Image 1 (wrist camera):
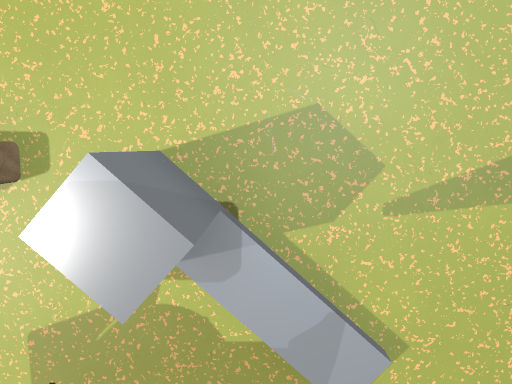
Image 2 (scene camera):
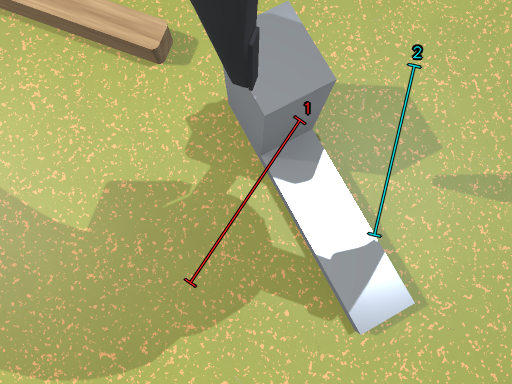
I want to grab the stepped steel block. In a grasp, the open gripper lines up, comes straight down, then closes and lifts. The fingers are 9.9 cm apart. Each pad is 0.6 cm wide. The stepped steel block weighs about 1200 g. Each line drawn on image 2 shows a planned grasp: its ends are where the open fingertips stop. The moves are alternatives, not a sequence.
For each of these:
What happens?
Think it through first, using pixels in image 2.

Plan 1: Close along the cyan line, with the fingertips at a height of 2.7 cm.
Open fingertips: (374, 234) and (414, 65)
Way in: clear.
Between the pads: nothing. They close 1.5 cm short of it.
Answer: The fingers miss it, and close on air.

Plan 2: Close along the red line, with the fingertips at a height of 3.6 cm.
Open fingertips: (190, 282) and (299, 120)
Way in: a finger hits the stepped steel block at (307, 82).
Answer: A finger hits the stepped steel block on the way in.
